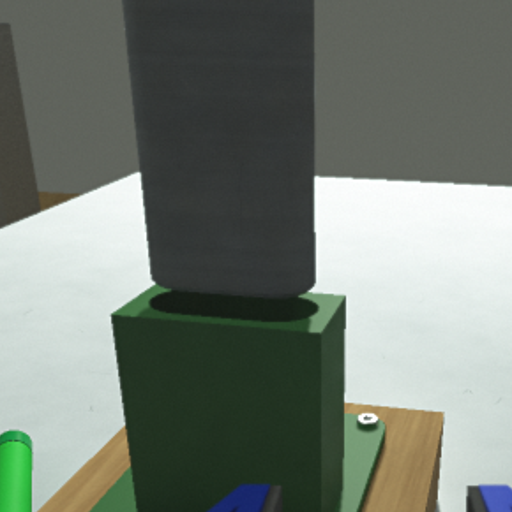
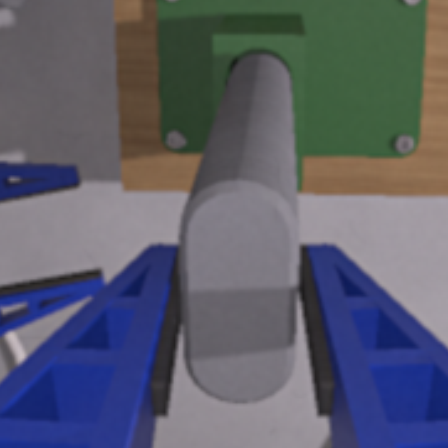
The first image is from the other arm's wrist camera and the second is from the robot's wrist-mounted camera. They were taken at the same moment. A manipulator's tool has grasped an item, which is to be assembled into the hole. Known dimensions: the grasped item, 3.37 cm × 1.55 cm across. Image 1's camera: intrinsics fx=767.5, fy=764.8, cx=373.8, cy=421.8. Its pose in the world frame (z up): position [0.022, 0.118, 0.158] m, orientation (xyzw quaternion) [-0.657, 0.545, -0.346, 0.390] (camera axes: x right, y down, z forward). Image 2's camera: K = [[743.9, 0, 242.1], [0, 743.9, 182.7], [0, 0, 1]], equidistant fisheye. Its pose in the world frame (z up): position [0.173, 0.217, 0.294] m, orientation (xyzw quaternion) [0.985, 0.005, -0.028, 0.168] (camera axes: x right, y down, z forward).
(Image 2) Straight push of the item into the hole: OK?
Yes. It's lined up and straight, so slide it straight in.
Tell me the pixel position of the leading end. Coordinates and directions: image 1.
(233, 284)
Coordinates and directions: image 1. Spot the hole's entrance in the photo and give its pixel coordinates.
(233, 304)
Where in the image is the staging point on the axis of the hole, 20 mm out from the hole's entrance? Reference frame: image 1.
(228, 205)
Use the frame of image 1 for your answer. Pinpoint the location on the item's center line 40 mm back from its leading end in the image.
(221, 68)
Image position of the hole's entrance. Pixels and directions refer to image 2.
(258, 114)
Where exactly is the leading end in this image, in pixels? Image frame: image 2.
(259, 118)
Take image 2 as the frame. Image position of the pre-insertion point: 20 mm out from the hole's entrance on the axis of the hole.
(255, 135)
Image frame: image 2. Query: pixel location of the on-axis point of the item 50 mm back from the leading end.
(252, 183)
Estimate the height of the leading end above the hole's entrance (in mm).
4.0 mm
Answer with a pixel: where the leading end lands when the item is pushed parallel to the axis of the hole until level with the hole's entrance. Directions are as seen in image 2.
(260, 114)
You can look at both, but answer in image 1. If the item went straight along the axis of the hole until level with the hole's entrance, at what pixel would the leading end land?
(234, 303)
